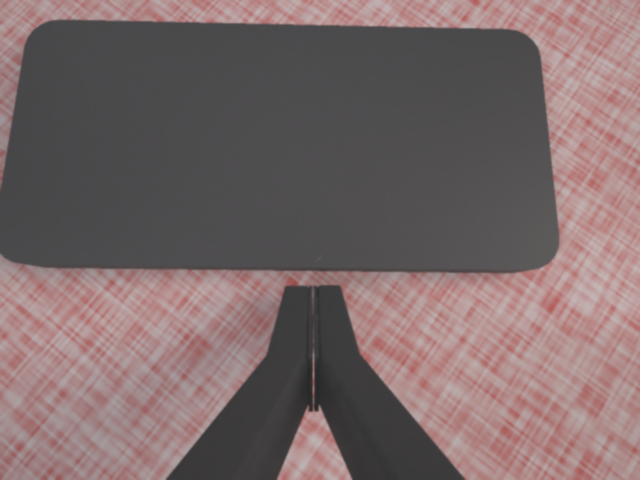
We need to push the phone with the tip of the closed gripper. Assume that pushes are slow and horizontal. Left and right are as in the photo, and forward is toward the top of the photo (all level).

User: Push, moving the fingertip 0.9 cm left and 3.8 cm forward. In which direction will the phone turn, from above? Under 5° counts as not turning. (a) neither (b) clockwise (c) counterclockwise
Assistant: a
